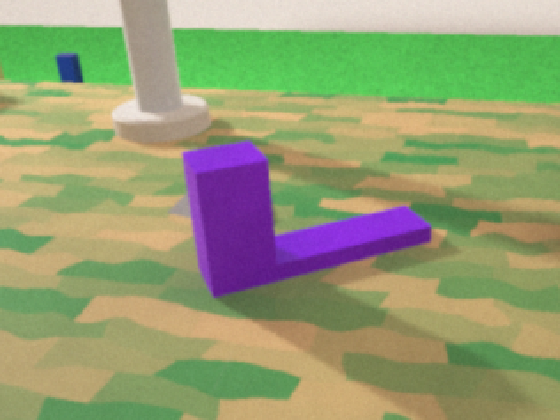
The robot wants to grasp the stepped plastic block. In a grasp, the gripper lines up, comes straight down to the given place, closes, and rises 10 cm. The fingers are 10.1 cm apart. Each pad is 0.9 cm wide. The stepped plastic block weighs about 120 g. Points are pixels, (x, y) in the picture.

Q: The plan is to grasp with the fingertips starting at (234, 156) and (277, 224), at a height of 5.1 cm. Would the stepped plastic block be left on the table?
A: No
